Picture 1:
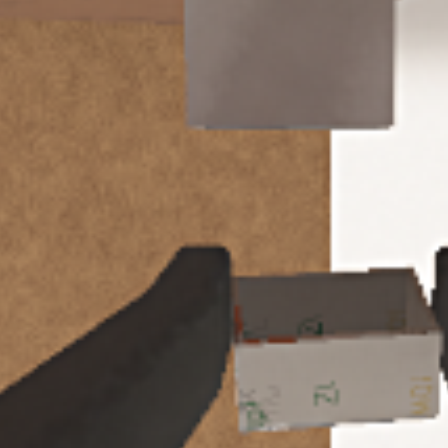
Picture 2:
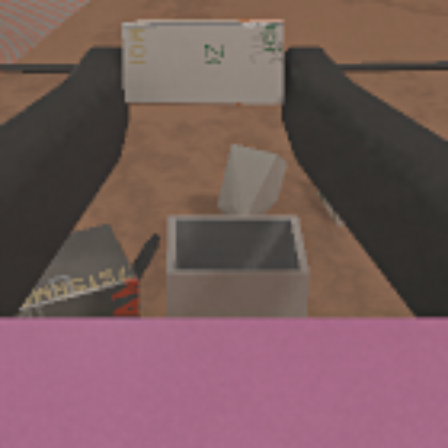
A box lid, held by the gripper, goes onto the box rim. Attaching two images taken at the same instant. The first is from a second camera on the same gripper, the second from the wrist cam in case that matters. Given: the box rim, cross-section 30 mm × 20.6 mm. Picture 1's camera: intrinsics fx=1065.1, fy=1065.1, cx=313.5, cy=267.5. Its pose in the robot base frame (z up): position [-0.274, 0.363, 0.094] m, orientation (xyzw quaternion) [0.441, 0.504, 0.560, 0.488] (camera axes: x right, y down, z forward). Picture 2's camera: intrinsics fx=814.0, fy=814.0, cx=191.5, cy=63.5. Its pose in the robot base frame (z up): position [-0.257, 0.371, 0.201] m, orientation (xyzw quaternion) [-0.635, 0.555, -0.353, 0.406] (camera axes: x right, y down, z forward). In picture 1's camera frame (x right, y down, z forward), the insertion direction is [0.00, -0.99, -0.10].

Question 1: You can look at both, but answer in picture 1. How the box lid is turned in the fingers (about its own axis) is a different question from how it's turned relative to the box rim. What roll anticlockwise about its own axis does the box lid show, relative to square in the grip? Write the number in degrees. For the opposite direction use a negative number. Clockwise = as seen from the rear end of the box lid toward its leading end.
-6
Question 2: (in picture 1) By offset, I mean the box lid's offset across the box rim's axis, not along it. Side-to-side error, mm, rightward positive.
6.1 mm
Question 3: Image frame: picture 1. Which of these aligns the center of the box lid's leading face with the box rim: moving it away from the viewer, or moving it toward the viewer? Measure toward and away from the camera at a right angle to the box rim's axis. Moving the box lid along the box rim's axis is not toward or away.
toward
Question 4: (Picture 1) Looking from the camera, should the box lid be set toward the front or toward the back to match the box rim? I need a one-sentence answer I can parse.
It should be set toward the front.
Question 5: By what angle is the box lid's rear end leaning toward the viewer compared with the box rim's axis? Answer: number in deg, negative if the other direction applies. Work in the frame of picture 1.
-21
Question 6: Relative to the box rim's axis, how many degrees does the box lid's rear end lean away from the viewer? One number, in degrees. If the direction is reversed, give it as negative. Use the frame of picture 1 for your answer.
21
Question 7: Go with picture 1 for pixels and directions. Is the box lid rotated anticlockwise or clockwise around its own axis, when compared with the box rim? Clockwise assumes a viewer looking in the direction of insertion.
clockwise
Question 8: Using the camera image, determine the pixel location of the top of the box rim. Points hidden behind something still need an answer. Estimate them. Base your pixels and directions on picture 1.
x=292, y=128
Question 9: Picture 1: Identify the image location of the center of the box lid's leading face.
x=330, y=302
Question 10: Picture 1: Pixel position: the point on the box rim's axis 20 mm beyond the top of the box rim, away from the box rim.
x=293, y=259
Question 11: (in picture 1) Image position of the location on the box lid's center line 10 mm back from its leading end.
x=331, y=353
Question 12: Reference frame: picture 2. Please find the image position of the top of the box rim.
x=235, y=243
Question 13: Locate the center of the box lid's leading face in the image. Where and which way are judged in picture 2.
x=207, y=97
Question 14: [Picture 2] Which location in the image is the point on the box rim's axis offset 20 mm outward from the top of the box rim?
x=237, y=165
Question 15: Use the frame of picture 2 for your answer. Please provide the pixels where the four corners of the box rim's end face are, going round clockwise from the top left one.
x=168, y=215, x=298, y=215, x=309, y=274, x=166, y=274
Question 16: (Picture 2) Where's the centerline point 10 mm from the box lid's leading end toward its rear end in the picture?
x=207, y=52
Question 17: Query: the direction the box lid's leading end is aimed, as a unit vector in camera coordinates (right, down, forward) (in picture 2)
[0.01, 1.00, 0.07]
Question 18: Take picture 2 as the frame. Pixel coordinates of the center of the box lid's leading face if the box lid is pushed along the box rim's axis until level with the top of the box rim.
x=206, y=205
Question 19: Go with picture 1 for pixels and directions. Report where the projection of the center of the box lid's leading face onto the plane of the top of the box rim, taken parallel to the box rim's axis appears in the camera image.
x=330, y=130
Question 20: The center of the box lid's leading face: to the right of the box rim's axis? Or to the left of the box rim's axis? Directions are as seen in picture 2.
left
